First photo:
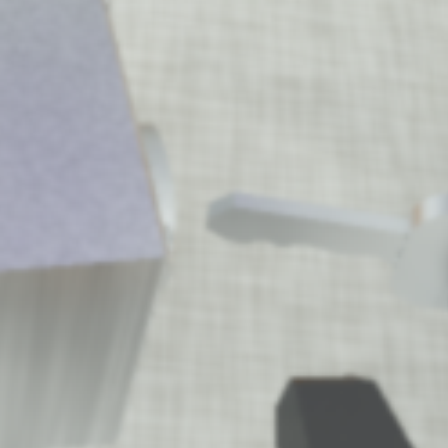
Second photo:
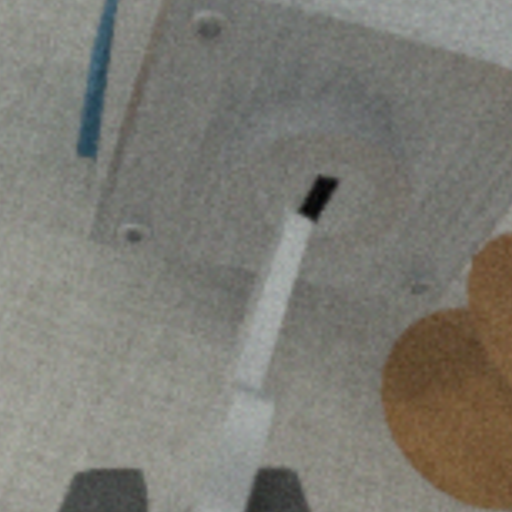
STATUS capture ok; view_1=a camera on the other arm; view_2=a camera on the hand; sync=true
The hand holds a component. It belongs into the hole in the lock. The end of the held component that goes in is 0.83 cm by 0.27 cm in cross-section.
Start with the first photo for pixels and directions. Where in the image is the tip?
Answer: (207, 215)

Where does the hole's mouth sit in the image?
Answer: (154, 205)

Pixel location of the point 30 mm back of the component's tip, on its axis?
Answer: (419, 248)

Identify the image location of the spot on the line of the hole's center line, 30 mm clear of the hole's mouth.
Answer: (357, 190)

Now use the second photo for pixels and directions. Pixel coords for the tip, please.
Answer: (293, 220)

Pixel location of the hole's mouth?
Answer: (316, 199)

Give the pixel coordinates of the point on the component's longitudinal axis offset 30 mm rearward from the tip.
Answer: (220, 438)

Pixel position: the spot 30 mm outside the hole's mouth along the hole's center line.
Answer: (330, 421)

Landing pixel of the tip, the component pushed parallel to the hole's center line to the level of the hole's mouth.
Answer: (291, 179)

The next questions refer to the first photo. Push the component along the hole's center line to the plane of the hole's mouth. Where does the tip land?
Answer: (163, 218)

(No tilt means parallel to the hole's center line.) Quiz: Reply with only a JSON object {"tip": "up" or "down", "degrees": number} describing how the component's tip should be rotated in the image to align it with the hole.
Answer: {"tip": "down", "degrees": 13.0}

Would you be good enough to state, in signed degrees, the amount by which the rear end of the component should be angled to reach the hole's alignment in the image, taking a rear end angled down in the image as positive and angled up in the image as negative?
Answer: -13.0°

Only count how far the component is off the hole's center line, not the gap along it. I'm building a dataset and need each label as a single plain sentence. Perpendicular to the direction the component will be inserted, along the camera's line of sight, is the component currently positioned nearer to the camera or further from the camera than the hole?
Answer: It is positioned nearer to the camera.

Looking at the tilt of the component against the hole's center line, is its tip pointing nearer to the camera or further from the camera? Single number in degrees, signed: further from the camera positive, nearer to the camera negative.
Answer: 9.7

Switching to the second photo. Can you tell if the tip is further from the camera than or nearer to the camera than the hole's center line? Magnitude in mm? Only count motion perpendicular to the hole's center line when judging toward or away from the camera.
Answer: nearer, 3.7 mm

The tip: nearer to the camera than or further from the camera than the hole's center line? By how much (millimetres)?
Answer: nearer, 3.7 mm

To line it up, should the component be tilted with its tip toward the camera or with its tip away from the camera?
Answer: Tilt it 6.4° with its tip toward the camera.
